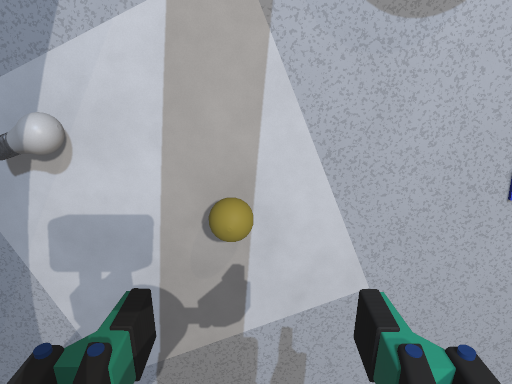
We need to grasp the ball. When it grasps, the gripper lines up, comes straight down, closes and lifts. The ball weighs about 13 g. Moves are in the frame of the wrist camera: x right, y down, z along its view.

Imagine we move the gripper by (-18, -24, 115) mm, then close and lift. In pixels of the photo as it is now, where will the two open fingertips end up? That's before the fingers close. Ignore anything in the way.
(176, 223) and (283, 223)

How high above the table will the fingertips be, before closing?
30 mm

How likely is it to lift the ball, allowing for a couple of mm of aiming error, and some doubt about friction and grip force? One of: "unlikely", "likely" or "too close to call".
unlikely
